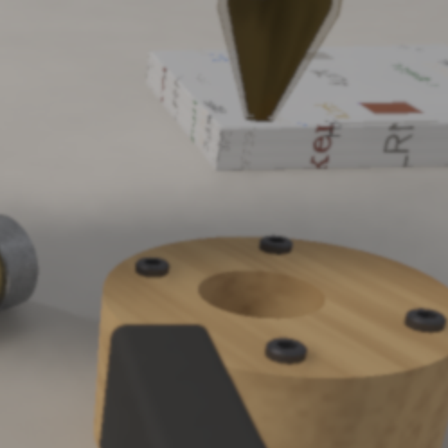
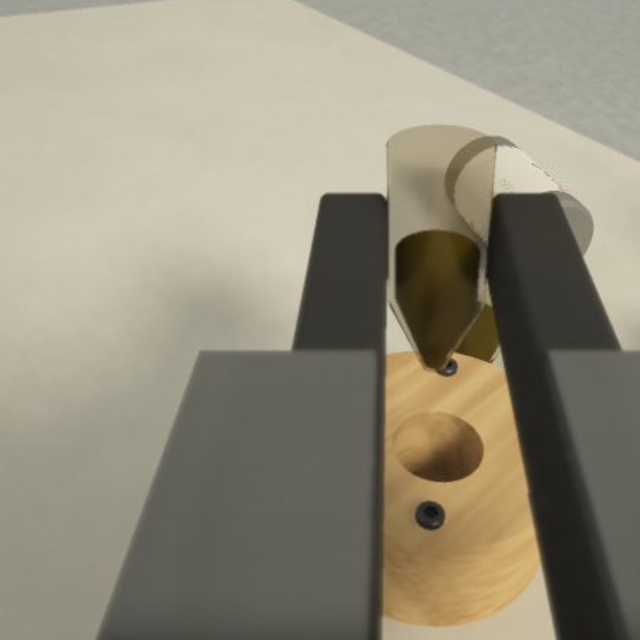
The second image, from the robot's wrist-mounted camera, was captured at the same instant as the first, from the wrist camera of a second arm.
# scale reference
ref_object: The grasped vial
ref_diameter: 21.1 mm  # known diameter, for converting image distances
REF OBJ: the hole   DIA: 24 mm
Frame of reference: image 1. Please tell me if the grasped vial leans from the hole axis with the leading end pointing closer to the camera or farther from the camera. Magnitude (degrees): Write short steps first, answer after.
Leading end at [259, 119]
20 mm back along its center line: [278, 4]
If it were straight, that would be at [274, 5]
The difference has a component of 1.2 px farther from the camera
At about 0.91 px/mm, that's 1.2 / 0.91 = 1.3 mm
Its rear end leans asin(1.3 / 20) = 4° that way, so its leading end points closer to the camera
So: 4° closer
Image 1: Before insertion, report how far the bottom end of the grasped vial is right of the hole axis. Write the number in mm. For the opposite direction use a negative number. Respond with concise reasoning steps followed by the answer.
Leading end at [259, 119], hole at [260, 293]
Gap along the axis ≈ 32.2 mm
Pushed straight in, it lands at [237, 281]
Its miss has a component of 24.5 px left
Scale that way ≈ 5.27 px/mm
Offset = 24.5 / 5.27 = 4.6 mm
So: -4.6
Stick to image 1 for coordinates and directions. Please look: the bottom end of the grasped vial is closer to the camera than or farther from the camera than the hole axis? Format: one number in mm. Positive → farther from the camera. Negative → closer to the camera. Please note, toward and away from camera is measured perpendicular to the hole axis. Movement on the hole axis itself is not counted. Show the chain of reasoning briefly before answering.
Image 1: leading end at [259, 119], hole at [260, 293]
Image 2: leading end at [433, 365], hole at [438, 445]
Let g be the gap along the axis, d the offset away from image 1's camera, and s the offset to the right in image 1
s ≈ -4.6 mm
In image 1 it looks 31.7 mm out along the axis: 0.92 g + 0.38 d = 31.7
In image 2 it looks -3.7 mm across the axis (right is positive): -0.96 d - 0.29 s = -3.7
Solving: g = 32.3 mm, d = 5.2 mm
So: 5.2
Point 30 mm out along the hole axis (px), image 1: [282, 140]
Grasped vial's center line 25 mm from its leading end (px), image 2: [436, 274]
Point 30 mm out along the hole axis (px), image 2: [450, 358]
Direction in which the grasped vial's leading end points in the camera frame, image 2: [0.00, 0.85, 0.52]
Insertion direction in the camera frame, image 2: [-0.07, 0.84, 0.54]
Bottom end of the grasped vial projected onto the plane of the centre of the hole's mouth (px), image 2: [420, 460]
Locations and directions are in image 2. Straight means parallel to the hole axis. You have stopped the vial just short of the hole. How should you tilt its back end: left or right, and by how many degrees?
Right, 4°
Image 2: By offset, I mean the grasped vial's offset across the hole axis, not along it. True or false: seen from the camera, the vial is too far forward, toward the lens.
True
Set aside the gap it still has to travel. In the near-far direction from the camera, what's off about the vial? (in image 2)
It's too near the camera.
